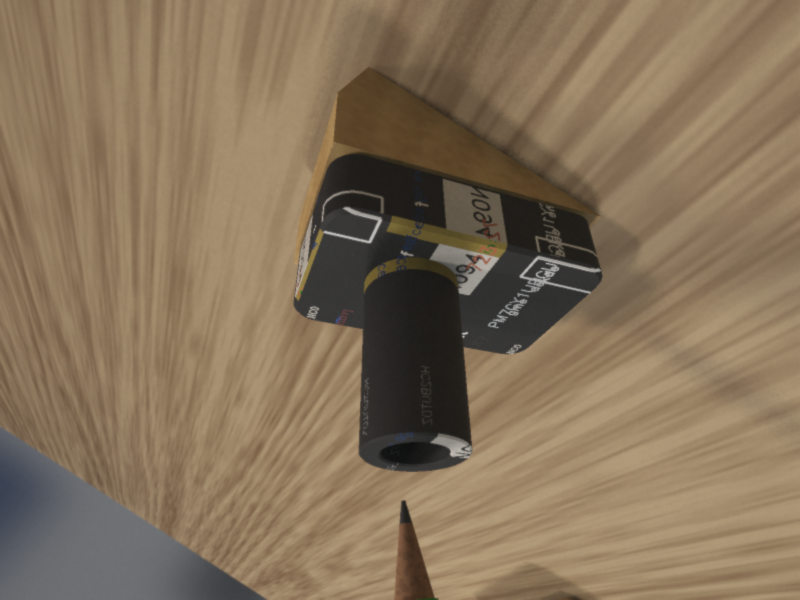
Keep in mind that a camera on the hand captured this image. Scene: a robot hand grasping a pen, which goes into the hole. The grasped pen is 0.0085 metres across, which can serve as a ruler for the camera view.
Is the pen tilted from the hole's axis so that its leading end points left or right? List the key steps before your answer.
Leading end at (403, 500)
10 mm back along its center line: (409, 557)
If it were straight, that would be at (404, 557)
The difference has a component of 5.6 px right
At about 5.51 px/mm, that's 5.6 / 5.51 = 1.0 mm
Its back end leans asin(1.0 / 10) = 6° that way, so its leading end points left
Answer: Left

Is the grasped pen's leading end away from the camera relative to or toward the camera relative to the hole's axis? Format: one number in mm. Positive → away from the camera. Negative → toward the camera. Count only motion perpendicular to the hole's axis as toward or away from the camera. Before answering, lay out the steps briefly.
Leading end at (403, 500), hole at (415, 455)
Gap along the axis ≈ 7.5 mm
Pushed straight in, it lands at (402, 461)
Its miss has a component of 6.6 px away from the camera
Scale that way ≈ 1.66 px/mm
Offset = 6.6 / 1.66 = 4.0 mm
Answer: 4.0
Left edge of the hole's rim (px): (379, 455)
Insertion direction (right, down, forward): [-0.01, -0.83, 0.56]
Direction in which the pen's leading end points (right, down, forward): [-0.11, -0.84, 0.52]
